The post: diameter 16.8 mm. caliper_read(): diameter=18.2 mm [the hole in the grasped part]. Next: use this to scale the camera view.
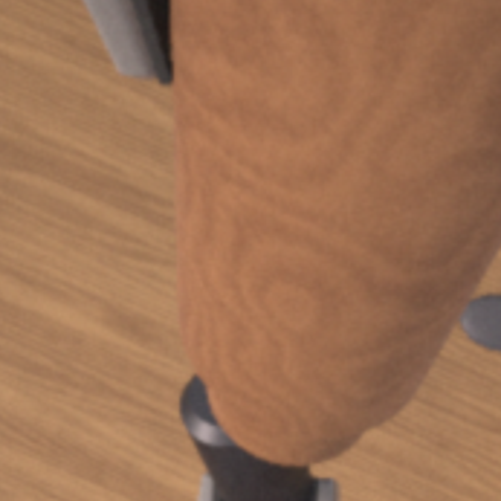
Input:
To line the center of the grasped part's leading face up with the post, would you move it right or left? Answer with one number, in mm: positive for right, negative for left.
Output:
-8.6

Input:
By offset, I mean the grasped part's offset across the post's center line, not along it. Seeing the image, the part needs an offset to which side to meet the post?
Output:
The left

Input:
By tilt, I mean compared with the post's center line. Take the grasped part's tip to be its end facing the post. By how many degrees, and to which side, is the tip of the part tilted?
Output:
13° to the left

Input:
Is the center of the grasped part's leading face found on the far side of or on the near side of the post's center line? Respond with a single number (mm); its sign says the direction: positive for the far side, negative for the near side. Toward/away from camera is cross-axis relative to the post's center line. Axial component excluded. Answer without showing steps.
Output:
-5.9

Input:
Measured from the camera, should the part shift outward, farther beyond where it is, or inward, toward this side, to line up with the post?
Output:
Outward

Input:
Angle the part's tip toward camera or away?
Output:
toward

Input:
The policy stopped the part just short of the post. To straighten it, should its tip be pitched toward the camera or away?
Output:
Its tip should be pitched toward the camera.

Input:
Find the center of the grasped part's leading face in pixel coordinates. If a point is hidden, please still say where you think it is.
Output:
(292,390)

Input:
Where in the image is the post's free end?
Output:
(231,392)

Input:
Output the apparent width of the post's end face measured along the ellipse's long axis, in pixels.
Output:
86

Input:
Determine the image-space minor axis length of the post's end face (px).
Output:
67

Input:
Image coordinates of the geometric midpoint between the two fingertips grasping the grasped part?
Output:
(414,44)

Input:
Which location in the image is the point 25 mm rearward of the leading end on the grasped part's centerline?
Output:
(320,285)

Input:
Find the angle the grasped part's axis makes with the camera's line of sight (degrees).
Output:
30

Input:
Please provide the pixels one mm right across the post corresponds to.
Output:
6.7

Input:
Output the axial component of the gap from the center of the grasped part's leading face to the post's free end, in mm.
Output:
3.8

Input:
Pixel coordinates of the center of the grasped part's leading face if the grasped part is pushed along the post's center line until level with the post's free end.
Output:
(296,405)

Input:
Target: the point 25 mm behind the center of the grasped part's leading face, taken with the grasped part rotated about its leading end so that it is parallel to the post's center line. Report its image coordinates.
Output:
(257,257)
